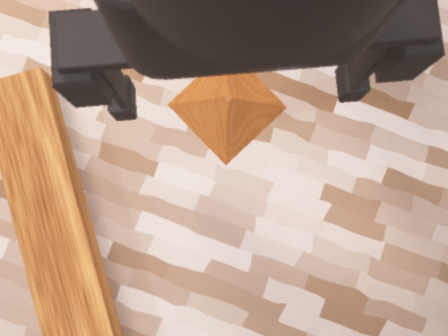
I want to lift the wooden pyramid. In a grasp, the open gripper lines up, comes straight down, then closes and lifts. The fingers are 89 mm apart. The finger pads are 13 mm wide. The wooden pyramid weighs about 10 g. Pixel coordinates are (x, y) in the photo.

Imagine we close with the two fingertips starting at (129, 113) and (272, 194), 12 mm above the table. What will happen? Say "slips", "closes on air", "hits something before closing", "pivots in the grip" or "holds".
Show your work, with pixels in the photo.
Way in: clear.
Between the pads: nothing. They close 9 mm short of it.
Answer: closes on air
